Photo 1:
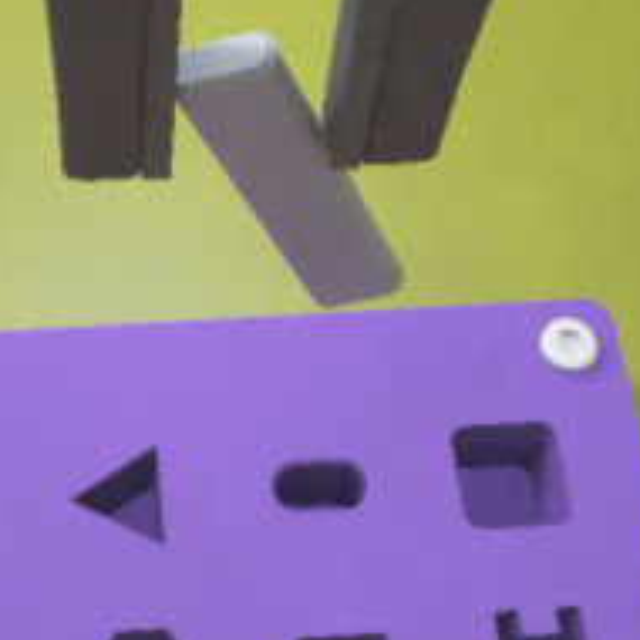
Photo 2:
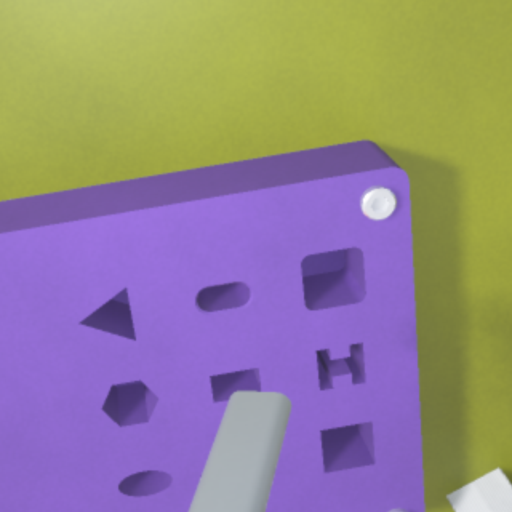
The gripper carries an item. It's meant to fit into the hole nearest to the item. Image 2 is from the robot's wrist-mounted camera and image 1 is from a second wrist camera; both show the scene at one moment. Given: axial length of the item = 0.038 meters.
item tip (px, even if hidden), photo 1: (358, 284)
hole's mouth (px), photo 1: (321, 485)
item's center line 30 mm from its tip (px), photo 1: (252, 115)
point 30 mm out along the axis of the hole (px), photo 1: (359, 364)
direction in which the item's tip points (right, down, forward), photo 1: [0.37, 0.49, 0.79]
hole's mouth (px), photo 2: (224, 298)
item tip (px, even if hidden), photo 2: (261, 401)
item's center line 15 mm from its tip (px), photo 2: (236, 478)
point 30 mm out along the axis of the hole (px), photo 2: (257, 401)
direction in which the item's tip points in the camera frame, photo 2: [0.28, -0.38, 0.88]
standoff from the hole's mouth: 36 mm
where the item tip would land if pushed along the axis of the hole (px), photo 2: (219, 275)
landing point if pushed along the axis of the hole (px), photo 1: (312, 443)
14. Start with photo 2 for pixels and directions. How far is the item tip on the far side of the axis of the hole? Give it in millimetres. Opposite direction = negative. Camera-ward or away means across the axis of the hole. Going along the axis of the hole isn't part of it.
-4
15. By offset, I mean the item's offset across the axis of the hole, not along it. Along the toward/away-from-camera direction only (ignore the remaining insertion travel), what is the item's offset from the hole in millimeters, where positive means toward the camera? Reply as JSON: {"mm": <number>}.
{"mm": 4}
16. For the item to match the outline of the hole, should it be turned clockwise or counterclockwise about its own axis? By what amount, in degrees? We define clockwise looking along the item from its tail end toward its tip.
clockwise, 0.1°
